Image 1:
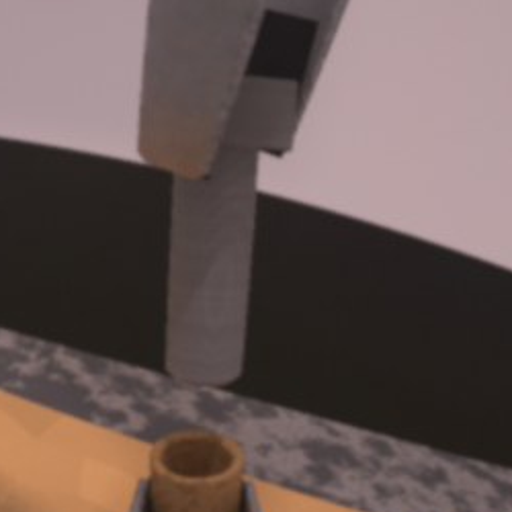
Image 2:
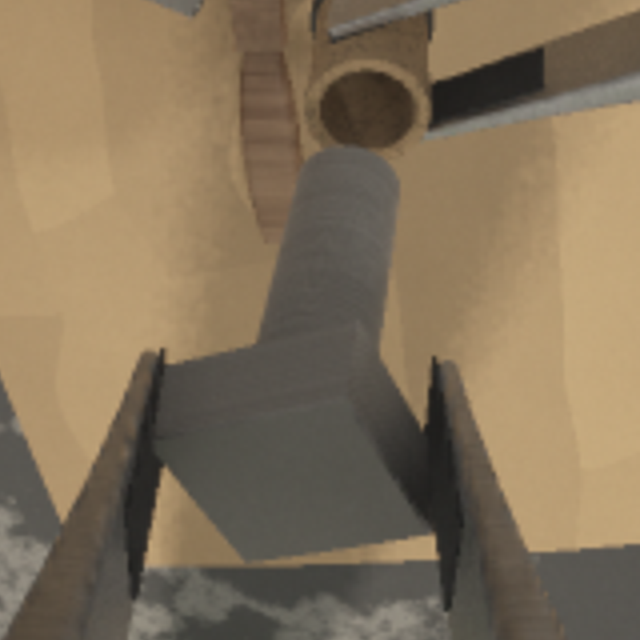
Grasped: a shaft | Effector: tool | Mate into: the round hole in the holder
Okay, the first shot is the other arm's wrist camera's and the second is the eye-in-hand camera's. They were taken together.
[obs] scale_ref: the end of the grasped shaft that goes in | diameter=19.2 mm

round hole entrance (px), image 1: [196, 454]
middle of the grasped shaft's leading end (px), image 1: [203, 374]
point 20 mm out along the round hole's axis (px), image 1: [197, 389]
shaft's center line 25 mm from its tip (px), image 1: [209, 278]
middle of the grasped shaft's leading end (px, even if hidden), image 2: [349, 182]
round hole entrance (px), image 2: [367, 114]
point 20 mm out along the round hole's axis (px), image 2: [364, 173]
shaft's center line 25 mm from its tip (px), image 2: [332, 270]
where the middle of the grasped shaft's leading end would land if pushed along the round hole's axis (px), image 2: [354, 113]
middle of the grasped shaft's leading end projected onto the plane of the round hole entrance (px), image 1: [201, 449]
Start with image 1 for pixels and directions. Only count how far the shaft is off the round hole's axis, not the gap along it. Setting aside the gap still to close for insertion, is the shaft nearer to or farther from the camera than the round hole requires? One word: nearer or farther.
farther
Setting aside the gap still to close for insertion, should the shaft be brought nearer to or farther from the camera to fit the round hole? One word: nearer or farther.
nearer
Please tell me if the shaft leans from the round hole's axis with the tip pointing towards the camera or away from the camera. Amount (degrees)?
4° towards
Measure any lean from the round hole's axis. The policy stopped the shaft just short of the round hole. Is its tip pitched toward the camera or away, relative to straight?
Its tip is pitched toward the camera.
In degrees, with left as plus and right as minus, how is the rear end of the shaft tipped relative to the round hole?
-2°
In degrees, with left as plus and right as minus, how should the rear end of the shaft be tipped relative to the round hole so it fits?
+2°
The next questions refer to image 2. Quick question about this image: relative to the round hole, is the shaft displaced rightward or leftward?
It's displaced leftward.
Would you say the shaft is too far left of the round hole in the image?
Yes
